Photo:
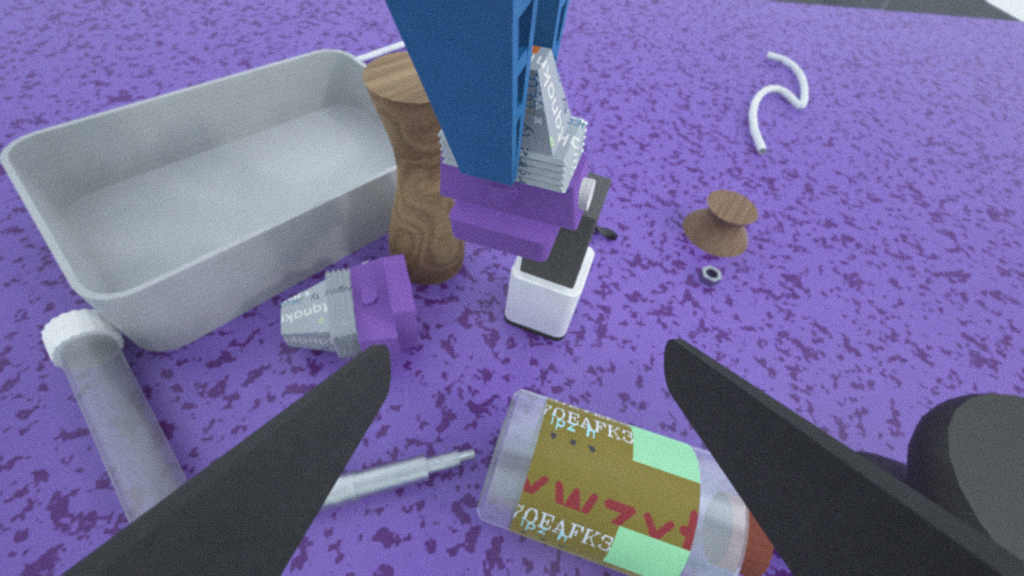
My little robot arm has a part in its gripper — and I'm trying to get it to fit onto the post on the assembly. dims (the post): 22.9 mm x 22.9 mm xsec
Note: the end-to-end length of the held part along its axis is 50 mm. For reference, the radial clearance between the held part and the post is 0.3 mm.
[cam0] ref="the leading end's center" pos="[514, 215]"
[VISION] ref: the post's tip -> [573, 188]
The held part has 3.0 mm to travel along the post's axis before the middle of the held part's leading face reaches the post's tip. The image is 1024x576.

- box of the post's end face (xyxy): [531, 160, 612, 220]
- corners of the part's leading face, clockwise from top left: [487, 172], [573, 194], [545, 264], [450, 237]
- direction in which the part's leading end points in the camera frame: [0.01, 0.55, 0.83]
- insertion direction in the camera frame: [-0.10, 0.60, 0.79]
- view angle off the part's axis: 43 degrees
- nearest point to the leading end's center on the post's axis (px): [575, 181]
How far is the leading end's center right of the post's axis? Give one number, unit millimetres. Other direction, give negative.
-17.1
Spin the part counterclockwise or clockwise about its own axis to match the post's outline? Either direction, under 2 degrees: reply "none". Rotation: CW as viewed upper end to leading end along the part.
none
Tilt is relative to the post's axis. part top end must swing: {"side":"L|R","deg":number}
{"side":"R","deg":6}
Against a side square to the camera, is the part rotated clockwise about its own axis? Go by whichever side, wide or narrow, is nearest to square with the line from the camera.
yes
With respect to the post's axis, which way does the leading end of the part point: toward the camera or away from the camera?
away
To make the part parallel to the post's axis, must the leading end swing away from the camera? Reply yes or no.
no
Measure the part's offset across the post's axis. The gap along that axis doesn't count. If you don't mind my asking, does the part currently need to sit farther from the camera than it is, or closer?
farther
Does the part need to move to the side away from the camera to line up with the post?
Yes
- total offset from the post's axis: 27.9 mm
